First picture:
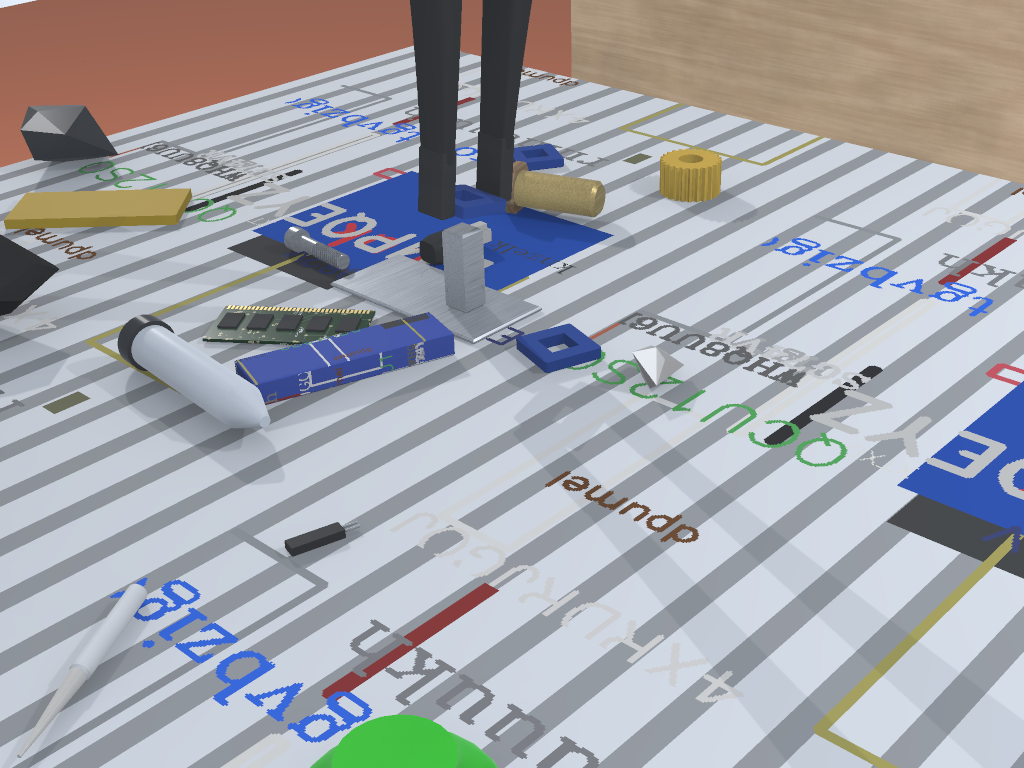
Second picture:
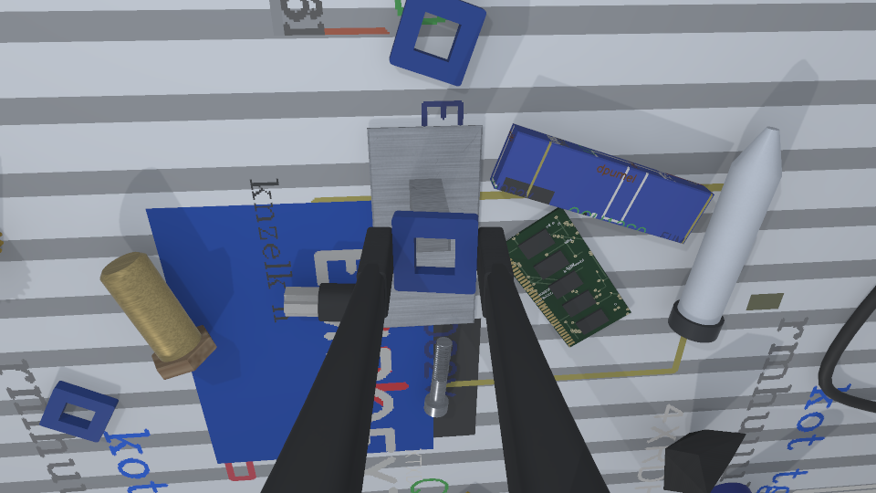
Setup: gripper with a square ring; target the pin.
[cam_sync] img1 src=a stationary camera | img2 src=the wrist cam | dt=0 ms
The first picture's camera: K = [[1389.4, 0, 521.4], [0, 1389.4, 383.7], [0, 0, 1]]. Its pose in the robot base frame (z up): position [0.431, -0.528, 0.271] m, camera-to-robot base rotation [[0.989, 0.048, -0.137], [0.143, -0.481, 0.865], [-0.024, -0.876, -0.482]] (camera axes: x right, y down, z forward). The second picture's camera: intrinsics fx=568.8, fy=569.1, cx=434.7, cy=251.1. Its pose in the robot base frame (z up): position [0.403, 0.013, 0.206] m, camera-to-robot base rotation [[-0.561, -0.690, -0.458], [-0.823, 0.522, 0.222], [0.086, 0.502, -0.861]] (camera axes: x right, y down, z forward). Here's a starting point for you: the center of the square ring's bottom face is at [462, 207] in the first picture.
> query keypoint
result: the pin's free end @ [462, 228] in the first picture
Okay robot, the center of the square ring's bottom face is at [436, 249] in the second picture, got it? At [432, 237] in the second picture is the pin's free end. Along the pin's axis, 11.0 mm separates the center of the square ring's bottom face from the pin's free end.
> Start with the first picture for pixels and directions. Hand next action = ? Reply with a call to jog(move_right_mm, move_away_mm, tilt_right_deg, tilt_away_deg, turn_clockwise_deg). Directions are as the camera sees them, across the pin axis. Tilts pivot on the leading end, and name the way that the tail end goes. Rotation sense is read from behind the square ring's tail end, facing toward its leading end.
jog(-0.8, 1.1, -9, -5, 0)
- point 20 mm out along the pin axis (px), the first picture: [460, 187]
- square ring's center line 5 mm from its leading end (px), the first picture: [464, 196]
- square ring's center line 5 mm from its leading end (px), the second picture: [434, 256]
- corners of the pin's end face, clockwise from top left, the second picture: [417, 224], [448, 223], [448, 250], [417, 251]
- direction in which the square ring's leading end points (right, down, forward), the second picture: [0.09, -0.47, 0.88]
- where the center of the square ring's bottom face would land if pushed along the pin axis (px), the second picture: [433, 234]
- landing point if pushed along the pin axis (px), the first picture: [464, 229]
